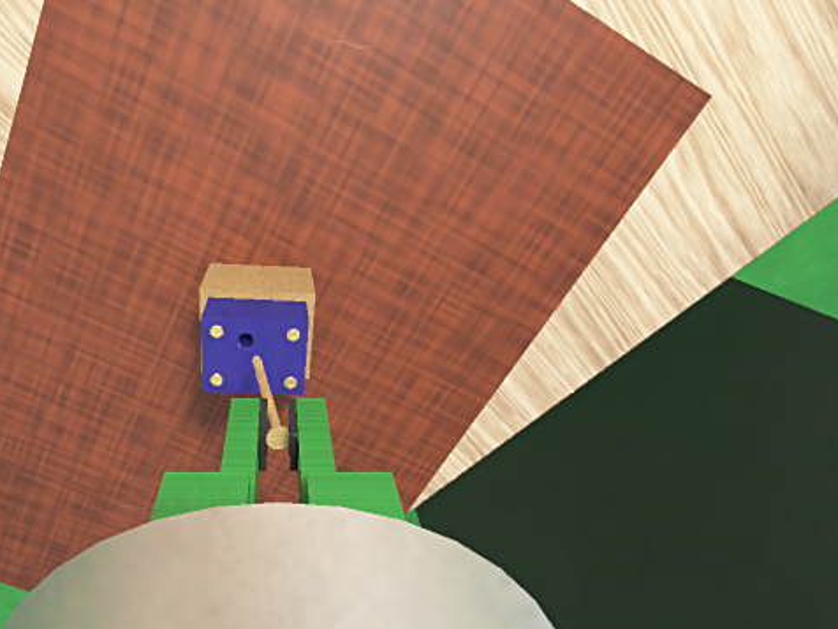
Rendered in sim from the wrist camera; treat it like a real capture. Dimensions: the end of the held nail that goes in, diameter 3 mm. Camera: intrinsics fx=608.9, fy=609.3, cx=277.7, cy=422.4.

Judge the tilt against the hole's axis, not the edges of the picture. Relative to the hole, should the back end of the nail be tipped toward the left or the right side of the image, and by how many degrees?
Toward the left side, 8 degrees
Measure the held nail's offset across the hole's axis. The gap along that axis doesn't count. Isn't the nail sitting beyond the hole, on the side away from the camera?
No
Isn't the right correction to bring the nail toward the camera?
No
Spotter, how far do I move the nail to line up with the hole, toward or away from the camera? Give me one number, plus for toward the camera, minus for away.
-1.2 mm
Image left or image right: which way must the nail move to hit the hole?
Image left
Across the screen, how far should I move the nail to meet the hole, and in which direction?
4.0 mm to the left
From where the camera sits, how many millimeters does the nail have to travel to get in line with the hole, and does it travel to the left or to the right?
4.0 mm, to the left
